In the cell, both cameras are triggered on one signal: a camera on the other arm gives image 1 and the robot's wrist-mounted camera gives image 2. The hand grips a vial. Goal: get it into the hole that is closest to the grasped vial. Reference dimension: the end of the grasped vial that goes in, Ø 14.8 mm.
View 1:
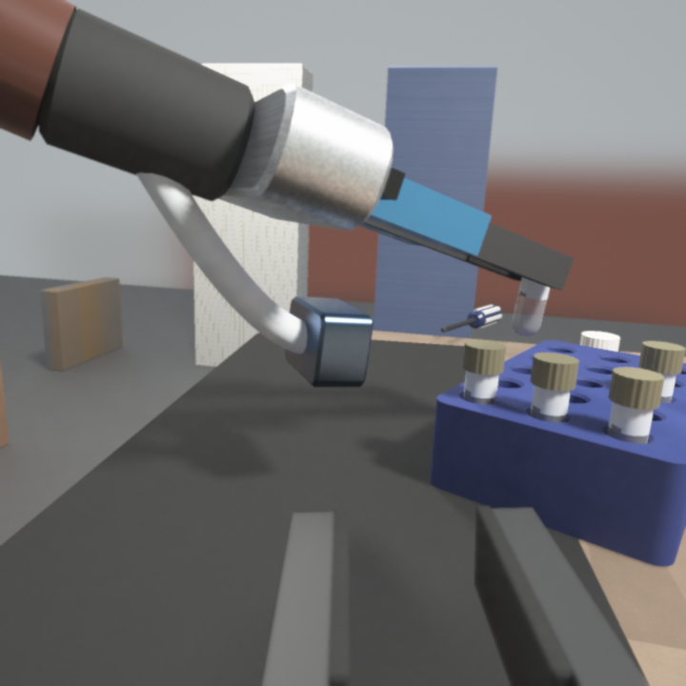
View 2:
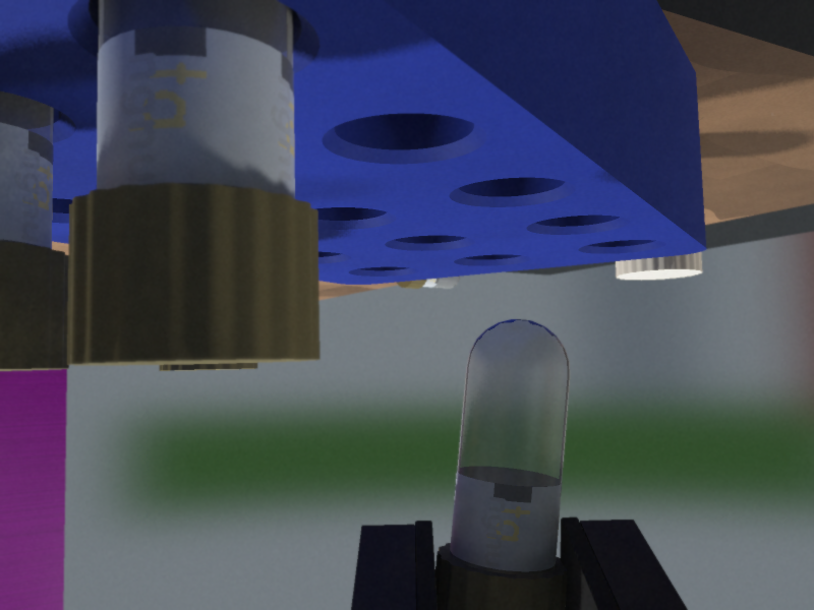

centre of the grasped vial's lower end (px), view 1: (523, 335)
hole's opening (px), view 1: (526, 369)
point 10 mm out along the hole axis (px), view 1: (528, 352)
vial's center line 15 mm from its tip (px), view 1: (529, 309)
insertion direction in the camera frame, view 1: [-0.04, 0.97, 0.24]
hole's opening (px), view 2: (511, 193)
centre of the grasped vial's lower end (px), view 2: (522, 320)
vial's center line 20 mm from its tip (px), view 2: (510, 459)
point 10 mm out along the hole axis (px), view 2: (514, 258)
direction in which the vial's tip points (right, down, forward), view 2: [0.09, -0.99, 0.05]
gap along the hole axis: 19.8 mm
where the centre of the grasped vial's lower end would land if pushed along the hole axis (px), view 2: (516, 185)
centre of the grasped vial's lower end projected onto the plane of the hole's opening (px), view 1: (519, 370)
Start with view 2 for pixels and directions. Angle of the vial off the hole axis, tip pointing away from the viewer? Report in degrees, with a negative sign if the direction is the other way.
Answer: -1
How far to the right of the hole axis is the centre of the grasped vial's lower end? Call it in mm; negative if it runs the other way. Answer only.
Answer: 0.8
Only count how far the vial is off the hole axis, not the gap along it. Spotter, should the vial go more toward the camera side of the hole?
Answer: No
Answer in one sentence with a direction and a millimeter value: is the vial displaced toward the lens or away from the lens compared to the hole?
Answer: It is displaced 5.2 mm toward the lens.
